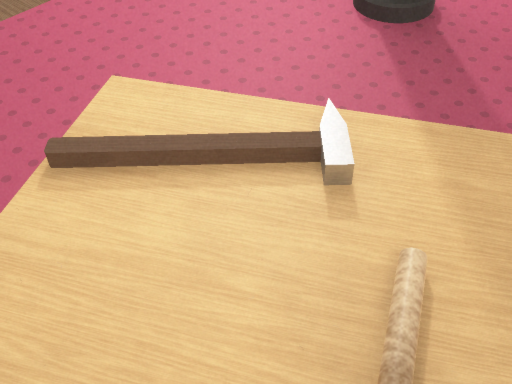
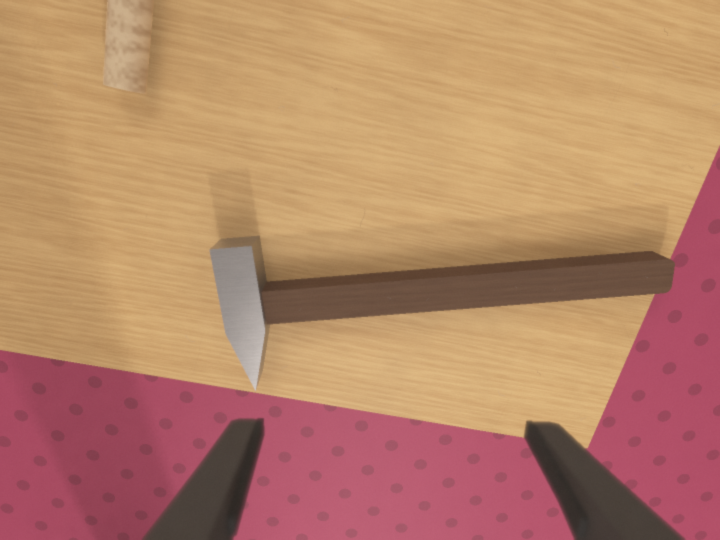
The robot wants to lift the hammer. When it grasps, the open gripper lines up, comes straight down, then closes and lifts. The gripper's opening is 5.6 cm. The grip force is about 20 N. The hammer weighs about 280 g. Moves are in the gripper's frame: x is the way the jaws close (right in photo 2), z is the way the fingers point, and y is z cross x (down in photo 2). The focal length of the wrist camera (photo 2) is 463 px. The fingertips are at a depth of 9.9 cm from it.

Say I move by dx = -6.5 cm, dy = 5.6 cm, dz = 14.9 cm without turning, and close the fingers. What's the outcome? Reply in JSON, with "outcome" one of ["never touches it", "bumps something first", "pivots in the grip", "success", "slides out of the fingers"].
{"outcome": "success"}

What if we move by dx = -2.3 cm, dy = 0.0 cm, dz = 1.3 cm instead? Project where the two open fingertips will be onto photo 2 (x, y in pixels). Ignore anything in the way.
(178, 389) and (411, 392)

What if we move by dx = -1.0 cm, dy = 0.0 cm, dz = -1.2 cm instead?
(198, 467) and (494, 469)
